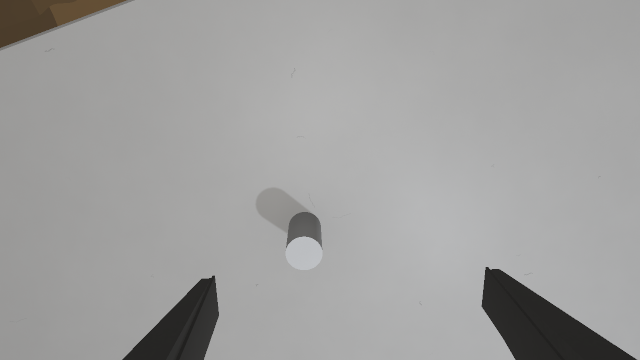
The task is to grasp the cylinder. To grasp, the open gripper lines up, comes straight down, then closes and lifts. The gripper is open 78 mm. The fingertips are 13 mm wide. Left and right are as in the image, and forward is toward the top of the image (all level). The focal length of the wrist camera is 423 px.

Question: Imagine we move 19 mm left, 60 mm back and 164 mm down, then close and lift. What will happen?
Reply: It's held firmly, and lifts cleanly.
